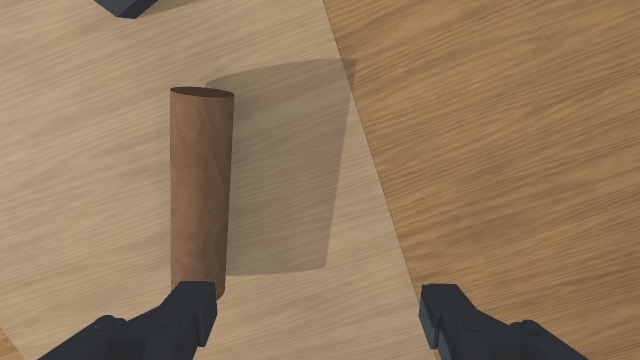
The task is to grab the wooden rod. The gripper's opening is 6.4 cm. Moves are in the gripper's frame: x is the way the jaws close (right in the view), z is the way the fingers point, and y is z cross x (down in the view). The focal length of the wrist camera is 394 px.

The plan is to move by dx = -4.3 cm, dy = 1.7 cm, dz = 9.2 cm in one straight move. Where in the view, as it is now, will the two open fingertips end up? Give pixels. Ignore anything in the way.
(182, 218) and (299, 220)

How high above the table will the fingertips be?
1.9 cm

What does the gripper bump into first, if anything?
The wooden rod

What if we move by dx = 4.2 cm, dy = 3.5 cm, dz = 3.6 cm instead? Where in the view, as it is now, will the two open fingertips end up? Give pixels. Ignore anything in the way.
(341, 314) and (489, 315)

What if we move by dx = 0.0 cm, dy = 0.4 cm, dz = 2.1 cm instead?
(231, 270) and (405, 272)
